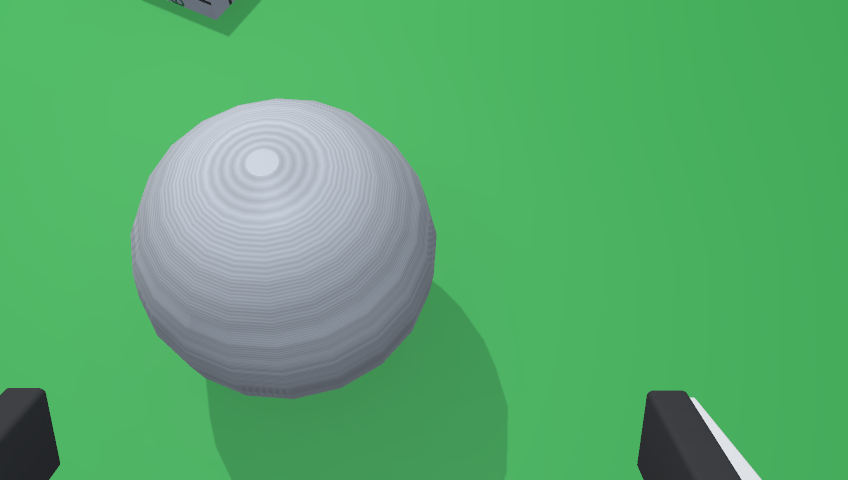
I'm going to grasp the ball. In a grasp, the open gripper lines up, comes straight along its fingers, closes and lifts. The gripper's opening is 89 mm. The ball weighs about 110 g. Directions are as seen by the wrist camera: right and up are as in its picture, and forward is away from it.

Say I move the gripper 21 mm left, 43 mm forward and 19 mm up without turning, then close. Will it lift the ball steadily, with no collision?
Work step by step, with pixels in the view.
Open fingertips: [61, 285] and [482, 288]
Their height above the table: 49 mm
Way in: clear.
The fingers overlap it by 13 mm from their tips.
They meet a corner or a slope.
That's too steep for friction to hold.
Answer: No.

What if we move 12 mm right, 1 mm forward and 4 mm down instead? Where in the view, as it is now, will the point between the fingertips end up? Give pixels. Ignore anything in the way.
[425, 452]
